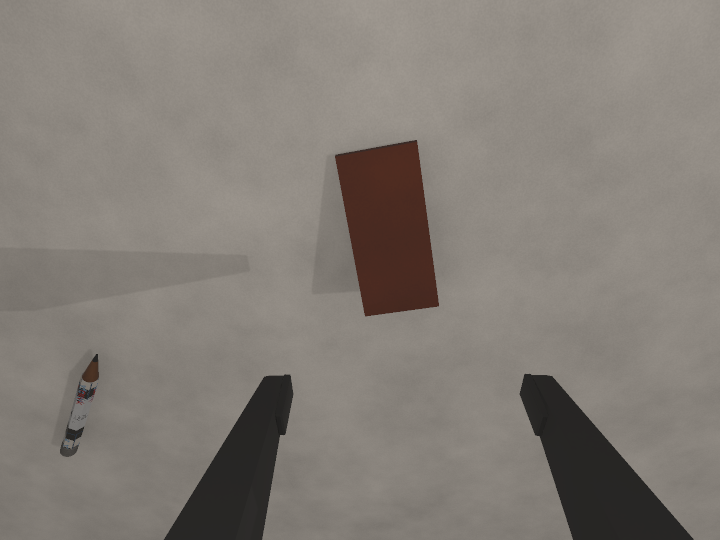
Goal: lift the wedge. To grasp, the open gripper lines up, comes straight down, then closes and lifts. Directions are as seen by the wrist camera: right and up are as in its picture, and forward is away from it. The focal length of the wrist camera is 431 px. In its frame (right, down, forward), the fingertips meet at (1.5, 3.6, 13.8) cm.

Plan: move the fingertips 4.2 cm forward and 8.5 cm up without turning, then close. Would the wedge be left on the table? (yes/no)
yes
